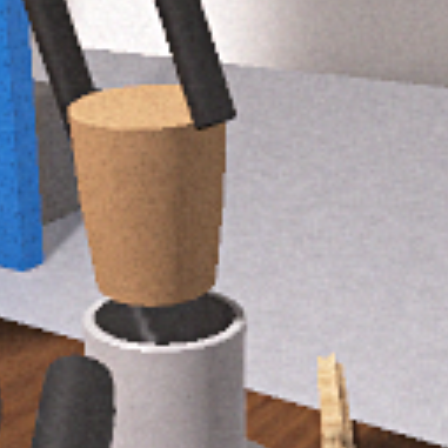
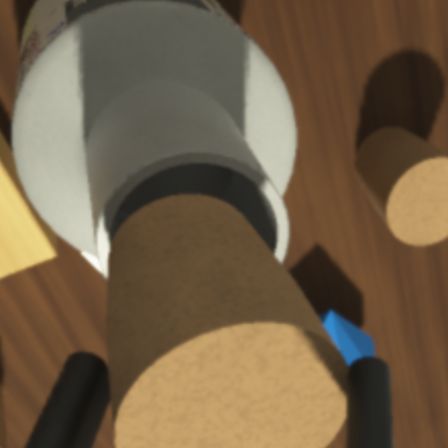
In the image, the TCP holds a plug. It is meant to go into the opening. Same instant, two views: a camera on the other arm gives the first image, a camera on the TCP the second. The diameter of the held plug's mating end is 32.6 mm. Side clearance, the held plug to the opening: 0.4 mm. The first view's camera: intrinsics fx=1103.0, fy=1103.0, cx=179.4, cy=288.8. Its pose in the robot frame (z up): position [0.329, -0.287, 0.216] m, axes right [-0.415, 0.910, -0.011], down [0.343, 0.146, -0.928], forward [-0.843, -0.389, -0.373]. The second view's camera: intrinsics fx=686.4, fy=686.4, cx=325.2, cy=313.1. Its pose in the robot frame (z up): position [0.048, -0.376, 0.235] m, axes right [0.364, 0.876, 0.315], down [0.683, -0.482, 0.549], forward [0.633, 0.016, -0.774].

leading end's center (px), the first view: x=156, y=279
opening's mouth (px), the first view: x=164, y=315
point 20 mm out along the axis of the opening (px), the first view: x=163, y=234
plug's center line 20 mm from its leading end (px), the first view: x=152, y=199
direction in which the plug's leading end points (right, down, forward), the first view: [0.04, 0.90, 0.43]
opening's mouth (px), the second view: x=196, y=242
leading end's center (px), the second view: x=185, y=261
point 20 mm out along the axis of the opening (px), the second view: x=216, y=296
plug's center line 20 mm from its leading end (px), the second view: x=207, y=326
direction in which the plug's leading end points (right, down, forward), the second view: [-0.34, -0.59, 0.73]
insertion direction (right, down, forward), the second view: [-0.32, -0.55, 0.77]
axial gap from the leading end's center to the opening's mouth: 8 mm
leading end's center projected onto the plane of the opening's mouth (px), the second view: x=178, y=242
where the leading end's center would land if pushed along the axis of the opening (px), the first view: x=157, y=310
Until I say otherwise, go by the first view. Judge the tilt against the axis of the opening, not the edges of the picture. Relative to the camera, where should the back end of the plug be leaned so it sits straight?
Away from the camera
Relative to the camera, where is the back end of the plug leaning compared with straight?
Toward the camera
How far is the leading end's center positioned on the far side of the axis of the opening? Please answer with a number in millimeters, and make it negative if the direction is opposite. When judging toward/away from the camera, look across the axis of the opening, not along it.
3
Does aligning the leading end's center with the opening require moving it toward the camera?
yes
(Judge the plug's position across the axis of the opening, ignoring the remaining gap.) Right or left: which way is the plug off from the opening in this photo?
It's off to the left.
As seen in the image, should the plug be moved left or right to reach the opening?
Right
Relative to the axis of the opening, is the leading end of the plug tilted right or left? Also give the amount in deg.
2° right
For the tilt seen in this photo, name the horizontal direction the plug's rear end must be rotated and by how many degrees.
Right, 2°
